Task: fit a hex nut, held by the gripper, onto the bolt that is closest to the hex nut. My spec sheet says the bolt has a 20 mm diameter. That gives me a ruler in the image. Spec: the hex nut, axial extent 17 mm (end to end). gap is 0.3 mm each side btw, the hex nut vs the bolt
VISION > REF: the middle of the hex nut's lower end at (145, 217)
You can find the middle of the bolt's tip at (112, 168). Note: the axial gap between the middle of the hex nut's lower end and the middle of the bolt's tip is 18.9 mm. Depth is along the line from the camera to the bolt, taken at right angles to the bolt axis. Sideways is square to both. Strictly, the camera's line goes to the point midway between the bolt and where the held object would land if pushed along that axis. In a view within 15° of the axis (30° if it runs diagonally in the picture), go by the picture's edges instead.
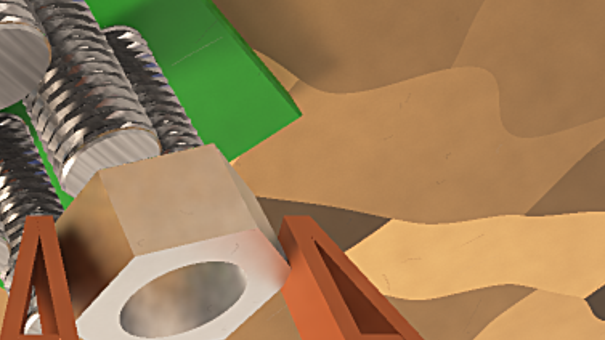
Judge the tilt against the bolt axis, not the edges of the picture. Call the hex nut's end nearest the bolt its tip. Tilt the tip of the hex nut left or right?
Left

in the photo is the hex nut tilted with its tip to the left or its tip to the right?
right

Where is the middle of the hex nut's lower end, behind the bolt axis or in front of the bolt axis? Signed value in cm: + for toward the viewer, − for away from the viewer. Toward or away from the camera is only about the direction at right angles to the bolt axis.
+1.0

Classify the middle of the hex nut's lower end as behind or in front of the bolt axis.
In front

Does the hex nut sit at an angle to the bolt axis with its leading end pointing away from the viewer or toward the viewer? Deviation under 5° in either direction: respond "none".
none

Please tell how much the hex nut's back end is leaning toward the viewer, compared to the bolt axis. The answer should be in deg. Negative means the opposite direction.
+1

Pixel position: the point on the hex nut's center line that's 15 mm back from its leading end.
(178, 290)

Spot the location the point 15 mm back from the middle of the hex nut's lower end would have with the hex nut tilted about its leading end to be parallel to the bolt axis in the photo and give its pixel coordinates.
(181, 290)

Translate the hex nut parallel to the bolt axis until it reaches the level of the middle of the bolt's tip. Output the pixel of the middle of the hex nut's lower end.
(104, 134)

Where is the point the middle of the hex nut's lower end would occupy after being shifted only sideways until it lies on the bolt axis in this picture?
(152, 249)
